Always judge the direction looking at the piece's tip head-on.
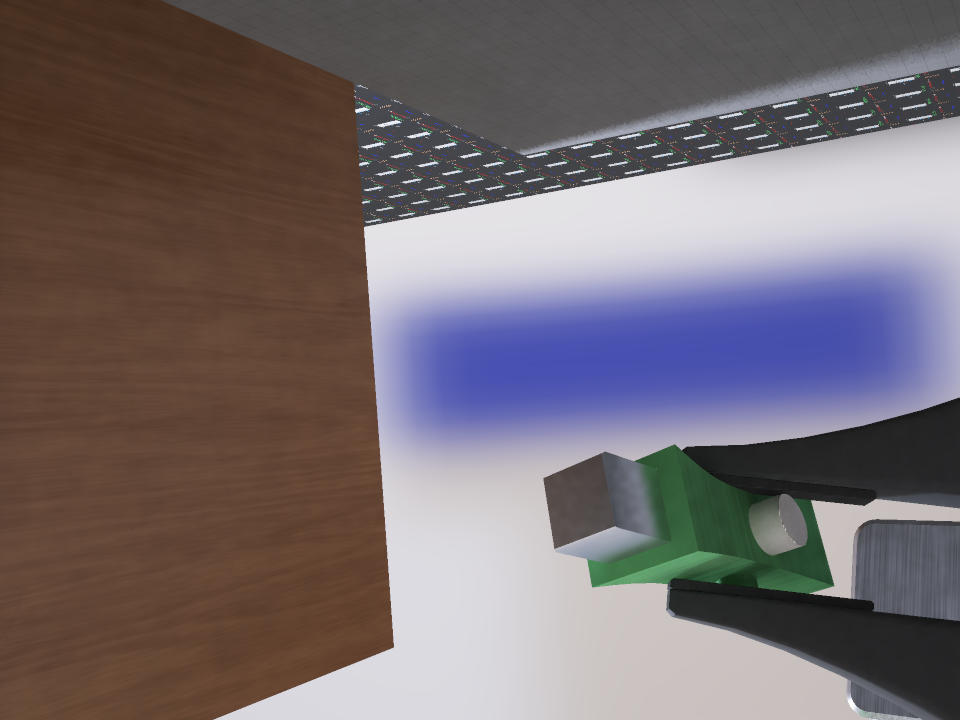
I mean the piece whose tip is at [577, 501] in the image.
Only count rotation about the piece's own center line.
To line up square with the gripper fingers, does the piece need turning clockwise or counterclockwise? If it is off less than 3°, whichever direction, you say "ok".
Clockwise
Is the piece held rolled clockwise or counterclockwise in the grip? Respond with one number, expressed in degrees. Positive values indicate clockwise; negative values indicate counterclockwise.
-18
